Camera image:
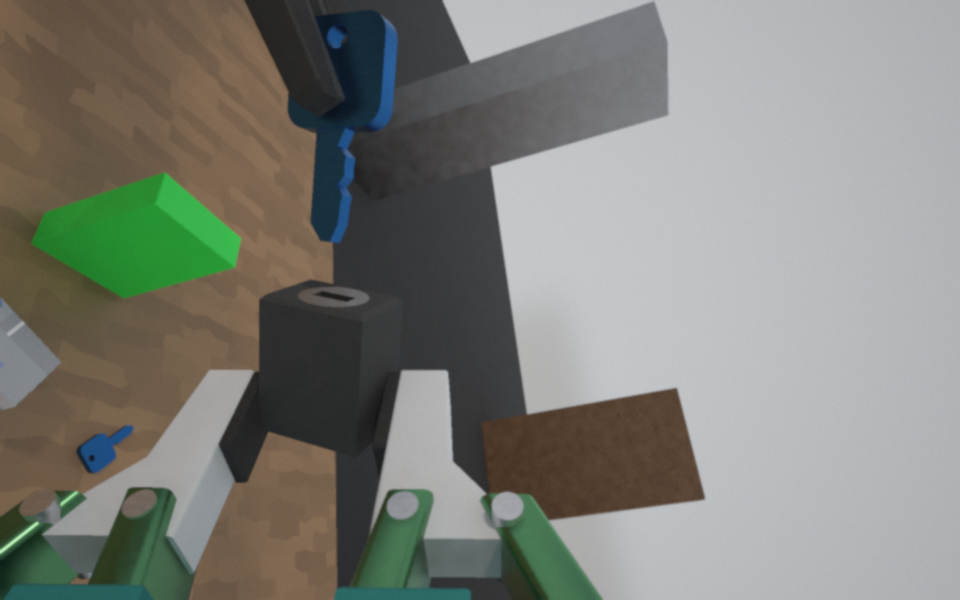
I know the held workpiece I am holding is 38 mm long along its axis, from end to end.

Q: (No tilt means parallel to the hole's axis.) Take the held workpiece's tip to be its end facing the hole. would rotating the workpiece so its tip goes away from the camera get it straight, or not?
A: yes
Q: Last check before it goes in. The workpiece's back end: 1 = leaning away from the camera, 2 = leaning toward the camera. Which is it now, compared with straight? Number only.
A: 1
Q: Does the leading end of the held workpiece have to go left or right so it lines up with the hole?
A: Right
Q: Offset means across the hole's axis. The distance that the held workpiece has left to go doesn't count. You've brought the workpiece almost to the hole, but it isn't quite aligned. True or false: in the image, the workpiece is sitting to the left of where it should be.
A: True
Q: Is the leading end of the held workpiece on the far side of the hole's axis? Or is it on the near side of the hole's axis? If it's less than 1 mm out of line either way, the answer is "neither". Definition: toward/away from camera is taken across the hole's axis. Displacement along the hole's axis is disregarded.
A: Near side
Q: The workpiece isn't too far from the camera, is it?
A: No, it isn't.
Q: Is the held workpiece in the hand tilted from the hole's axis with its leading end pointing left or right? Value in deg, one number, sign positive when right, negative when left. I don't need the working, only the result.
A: -2
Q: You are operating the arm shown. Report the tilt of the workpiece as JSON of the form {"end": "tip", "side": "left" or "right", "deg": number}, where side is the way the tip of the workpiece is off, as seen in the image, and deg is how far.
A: {"end": "tip", "side": "left", "deg": 2}
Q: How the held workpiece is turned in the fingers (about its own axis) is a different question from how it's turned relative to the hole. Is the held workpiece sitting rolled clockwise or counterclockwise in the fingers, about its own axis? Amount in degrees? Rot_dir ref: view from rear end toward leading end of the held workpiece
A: 0°
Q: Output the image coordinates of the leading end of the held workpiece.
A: (329, 242)
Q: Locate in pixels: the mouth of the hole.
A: (334, 296)
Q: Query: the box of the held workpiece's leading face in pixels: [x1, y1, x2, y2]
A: [320, 241, 339, 242]
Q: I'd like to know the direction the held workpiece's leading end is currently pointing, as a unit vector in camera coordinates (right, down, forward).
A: [-0.08, 1.00, 0.04]
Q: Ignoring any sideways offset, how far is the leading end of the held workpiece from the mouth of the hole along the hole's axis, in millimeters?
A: 11 mm
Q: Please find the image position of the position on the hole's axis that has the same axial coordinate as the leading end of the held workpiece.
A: (336, 239)
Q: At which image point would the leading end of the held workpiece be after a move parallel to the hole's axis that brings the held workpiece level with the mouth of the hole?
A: (327, 300)
